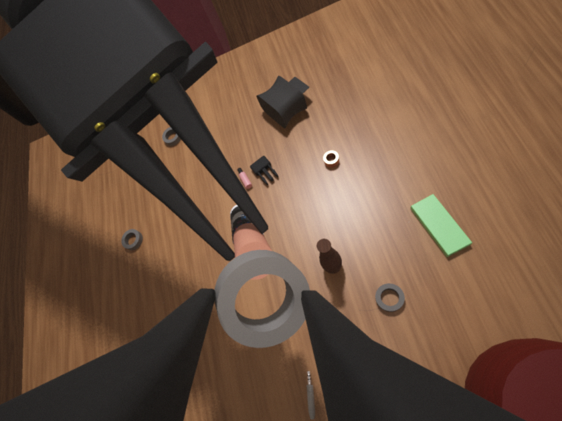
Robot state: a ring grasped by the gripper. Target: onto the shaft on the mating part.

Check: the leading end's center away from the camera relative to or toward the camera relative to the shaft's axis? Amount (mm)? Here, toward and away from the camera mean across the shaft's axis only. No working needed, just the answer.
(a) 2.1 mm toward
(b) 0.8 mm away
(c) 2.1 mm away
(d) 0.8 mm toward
c
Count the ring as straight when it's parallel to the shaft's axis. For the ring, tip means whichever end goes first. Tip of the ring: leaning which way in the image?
Left
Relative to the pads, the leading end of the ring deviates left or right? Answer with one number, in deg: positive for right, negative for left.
-13
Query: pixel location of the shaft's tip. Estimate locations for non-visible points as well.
(255, 261)
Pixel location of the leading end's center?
(258, 292)
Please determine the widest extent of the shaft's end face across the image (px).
39 px
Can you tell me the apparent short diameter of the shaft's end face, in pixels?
37 px
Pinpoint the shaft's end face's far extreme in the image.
(260, 279)
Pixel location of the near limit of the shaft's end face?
(250, 242)
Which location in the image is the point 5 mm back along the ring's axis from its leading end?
(262, 298)
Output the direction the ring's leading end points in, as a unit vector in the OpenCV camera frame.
[-0.22, -0.19, 0.96]
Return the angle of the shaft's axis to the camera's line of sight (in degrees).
16°
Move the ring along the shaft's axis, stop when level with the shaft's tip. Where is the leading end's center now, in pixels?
(252, 266)
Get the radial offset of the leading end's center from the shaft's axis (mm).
2.8 mm
